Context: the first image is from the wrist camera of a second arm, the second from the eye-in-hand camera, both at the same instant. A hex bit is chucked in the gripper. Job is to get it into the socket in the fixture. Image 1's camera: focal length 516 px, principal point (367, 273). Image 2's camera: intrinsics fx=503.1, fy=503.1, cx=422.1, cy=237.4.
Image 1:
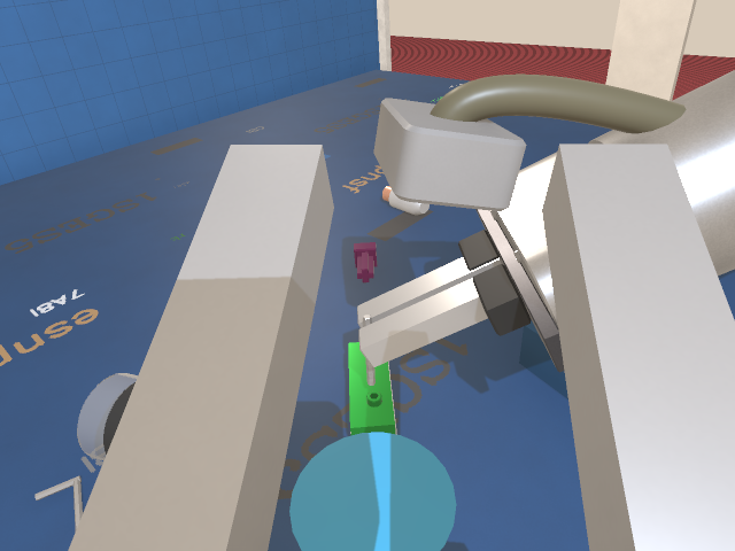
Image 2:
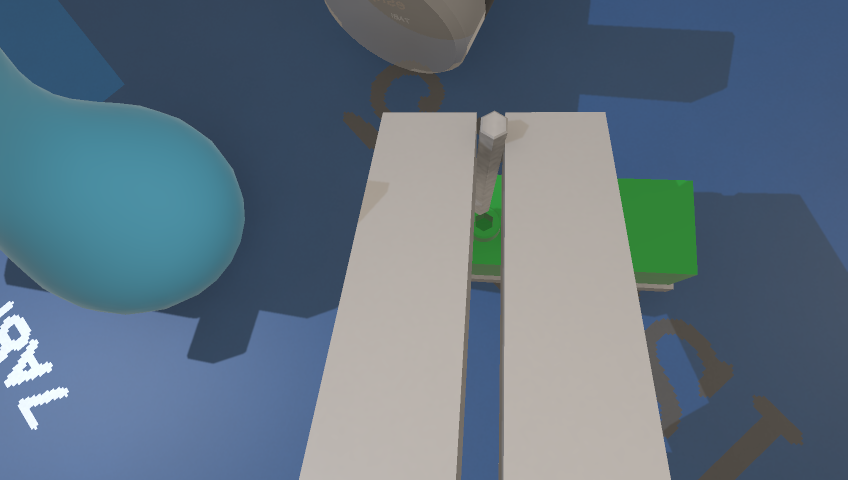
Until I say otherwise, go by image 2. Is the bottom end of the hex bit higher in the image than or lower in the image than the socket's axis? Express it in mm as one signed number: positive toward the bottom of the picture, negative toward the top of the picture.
-1

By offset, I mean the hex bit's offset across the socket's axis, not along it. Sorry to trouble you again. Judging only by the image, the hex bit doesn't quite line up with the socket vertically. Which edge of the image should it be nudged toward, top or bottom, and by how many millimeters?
Bottom, 1 mm

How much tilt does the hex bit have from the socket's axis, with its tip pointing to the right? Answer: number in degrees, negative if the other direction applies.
-2

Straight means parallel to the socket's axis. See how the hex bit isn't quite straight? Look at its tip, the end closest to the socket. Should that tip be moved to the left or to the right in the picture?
Right

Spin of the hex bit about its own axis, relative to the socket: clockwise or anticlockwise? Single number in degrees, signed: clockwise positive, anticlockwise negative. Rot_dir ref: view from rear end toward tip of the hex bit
-1

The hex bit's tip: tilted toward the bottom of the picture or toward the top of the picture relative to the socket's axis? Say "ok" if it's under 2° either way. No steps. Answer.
ok

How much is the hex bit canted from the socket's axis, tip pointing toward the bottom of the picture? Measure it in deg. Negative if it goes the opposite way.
-1

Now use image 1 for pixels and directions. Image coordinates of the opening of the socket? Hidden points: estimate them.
(374, 395)

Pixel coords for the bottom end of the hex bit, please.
(371, 383)

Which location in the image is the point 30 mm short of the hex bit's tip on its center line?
(368, 333)

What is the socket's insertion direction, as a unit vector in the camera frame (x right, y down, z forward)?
[0.07, 0.84, 0.54]

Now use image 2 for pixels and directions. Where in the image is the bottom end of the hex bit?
(480, 206)

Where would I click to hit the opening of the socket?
(483, 221)

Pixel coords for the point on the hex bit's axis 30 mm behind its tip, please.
(489, 151)

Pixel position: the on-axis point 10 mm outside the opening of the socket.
(484, 209)

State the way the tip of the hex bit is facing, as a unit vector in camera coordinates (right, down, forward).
[0.07, 0.20, 0.98]

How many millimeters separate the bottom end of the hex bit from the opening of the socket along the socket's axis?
9 mm

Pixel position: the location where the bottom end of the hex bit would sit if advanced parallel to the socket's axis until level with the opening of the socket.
(479, 218)

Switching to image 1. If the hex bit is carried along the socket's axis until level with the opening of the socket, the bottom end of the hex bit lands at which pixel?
(372, 397)
